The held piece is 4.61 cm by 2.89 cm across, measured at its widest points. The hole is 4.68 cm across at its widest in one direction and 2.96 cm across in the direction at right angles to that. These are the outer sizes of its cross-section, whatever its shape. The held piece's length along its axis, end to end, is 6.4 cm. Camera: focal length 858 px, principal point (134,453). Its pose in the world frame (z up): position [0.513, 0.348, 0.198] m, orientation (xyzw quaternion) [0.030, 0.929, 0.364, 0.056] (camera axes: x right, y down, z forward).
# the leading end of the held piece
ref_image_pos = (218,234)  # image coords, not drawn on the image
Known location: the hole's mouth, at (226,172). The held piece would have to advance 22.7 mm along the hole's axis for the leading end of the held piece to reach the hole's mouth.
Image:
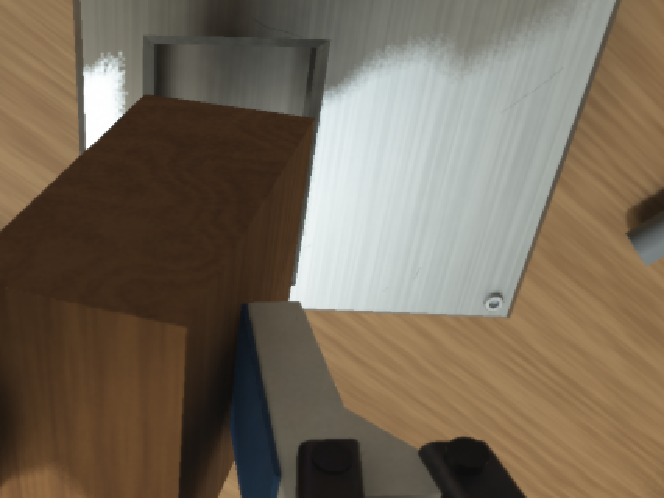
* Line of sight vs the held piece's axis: 31°
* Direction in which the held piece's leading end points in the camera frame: [0.36, -0.62, 0.69]
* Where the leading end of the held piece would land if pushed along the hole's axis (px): (219,178)
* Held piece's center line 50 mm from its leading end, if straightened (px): (214,411)
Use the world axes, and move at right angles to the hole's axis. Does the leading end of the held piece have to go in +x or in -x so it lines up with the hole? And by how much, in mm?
-x, 1 mm
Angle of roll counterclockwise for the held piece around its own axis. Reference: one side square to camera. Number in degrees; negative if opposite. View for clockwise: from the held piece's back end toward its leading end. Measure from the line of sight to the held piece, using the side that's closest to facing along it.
27
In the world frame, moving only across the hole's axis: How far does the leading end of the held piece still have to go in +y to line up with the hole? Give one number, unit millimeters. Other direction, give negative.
-1
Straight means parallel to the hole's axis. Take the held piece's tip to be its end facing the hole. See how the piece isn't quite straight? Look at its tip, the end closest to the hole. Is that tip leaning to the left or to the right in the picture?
Right
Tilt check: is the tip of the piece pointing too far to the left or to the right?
right
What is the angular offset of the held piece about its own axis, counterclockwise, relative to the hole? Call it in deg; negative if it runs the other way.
0
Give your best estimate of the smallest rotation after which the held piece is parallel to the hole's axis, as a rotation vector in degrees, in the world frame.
[-2, -17, 0]
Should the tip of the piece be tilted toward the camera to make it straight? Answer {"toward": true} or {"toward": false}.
{"toward": true}
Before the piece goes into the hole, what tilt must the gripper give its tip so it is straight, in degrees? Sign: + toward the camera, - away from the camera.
+2°
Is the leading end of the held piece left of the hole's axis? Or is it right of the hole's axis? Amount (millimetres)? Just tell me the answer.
Left, 1 mm
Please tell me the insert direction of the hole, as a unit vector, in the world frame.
[0.00, 0.00, -1.00]
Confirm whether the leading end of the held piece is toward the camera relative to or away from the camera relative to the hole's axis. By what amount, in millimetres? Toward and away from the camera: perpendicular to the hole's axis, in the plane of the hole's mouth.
Away, 1 mm
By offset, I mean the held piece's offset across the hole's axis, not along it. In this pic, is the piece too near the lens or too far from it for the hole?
Too far
